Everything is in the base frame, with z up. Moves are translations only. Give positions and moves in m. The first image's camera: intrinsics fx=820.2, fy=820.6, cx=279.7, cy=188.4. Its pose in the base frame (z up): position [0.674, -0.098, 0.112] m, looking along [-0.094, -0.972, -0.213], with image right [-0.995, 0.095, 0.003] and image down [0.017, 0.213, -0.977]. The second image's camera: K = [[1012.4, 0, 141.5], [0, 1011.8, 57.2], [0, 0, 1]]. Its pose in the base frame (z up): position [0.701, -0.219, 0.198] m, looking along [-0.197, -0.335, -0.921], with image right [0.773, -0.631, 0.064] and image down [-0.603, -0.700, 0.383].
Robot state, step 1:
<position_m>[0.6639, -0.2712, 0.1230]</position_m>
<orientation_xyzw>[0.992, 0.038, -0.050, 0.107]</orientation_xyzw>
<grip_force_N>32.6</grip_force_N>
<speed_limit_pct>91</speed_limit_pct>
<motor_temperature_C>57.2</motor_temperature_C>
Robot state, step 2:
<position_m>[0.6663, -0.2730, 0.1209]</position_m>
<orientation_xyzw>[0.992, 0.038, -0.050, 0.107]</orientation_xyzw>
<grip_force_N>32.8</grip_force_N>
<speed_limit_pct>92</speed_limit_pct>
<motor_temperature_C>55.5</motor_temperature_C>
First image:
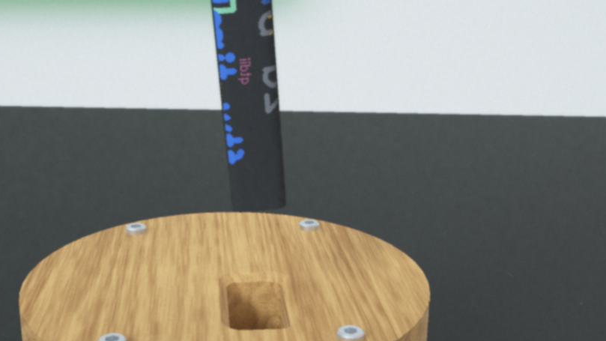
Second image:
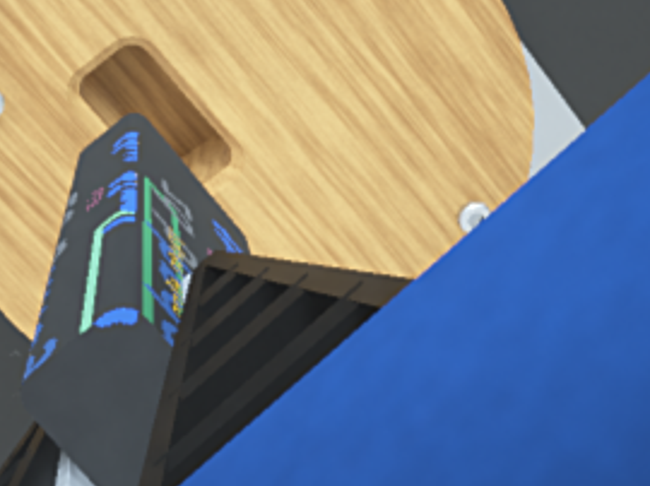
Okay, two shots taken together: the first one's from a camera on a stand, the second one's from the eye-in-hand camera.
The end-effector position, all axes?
[0.6663, -0.2730, 0.1209]
